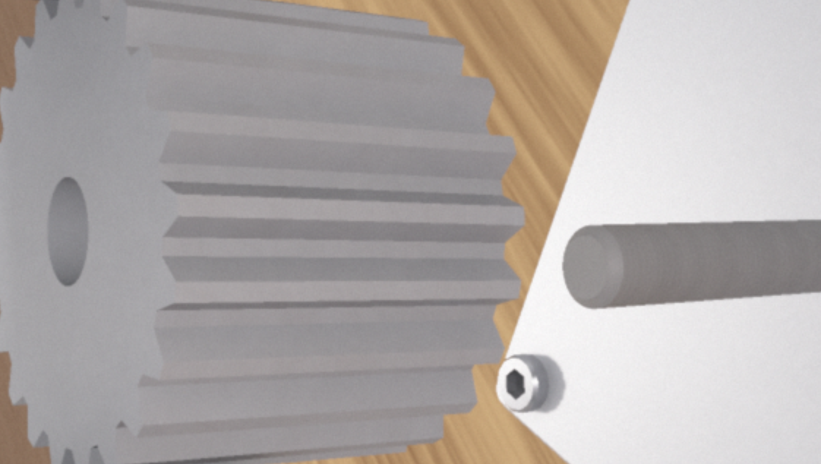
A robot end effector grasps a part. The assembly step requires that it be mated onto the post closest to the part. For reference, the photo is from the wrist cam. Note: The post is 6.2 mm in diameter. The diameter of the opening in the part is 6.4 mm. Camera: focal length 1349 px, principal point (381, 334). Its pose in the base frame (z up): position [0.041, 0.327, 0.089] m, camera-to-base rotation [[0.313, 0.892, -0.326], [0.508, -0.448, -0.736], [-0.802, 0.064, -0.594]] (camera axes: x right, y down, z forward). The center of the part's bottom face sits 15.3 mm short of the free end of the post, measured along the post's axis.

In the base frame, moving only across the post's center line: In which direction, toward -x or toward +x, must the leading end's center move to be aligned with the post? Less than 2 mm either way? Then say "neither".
+x
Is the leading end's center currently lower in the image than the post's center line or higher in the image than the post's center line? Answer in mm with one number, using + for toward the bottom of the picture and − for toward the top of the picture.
-3
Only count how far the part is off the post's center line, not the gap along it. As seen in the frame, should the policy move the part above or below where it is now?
Below
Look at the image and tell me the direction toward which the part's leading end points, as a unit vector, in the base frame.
[0.05, 0.01, -1.00]
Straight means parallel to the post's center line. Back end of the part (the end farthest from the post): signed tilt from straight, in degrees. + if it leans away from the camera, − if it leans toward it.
2.0°
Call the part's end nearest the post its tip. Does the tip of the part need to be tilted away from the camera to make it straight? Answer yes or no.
yes
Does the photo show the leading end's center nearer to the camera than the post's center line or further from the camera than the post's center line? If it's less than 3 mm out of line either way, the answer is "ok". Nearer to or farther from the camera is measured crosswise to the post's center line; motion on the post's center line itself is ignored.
further
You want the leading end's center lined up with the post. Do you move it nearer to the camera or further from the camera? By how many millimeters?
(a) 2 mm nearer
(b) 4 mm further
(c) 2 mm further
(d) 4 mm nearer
d
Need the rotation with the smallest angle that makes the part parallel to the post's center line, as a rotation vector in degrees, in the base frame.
[-1, 3, 0]
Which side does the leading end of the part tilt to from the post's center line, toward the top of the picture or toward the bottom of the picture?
down
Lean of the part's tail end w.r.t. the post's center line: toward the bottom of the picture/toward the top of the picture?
up
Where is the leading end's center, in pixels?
(384, 237)
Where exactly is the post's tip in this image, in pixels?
(584, 267)
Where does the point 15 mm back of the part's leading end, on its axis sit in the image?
(184, 233)
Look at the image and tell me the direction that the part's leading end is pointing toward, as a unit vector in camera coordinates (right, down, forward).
[0.82, -0.03, 0.57]
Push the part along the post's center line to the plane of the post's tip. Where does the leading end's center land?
(547, 233)
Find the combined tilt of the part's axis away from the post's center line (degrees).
2.9
